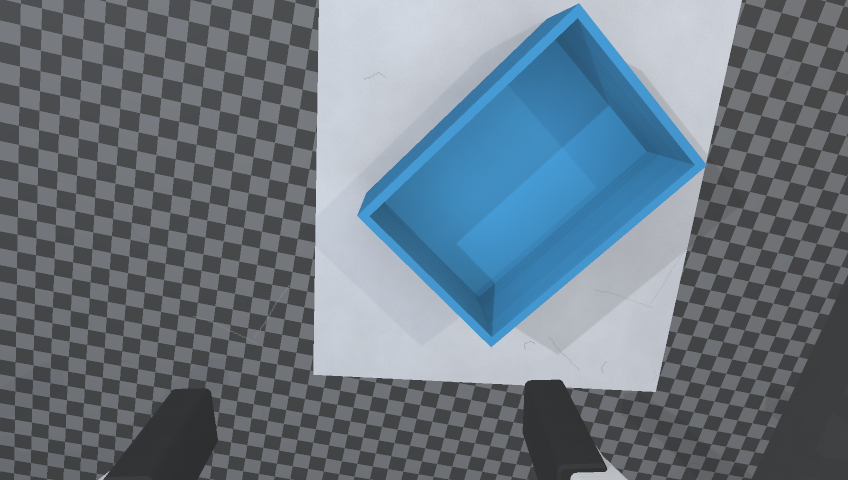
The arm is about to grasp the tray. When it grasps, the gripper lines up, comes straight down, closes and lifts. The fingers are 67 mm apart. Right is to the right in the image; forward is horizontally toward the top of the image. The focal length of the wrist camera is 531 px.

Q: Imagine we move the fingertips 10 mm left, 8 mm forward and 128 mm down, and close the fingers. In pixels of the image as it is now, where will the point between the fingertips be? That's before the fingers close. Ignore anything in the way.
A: [366, 227]

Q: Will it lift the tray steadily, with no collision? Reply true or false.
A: false
